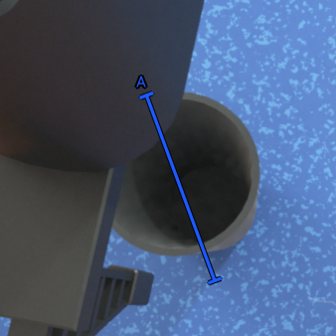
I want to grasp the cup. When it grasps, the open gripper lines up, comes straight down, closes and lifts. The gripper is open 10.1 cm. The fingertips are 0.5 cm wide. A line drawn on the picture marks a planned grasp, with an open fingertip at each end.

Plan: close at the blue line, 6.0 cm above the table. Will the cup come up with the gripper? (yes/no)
yes
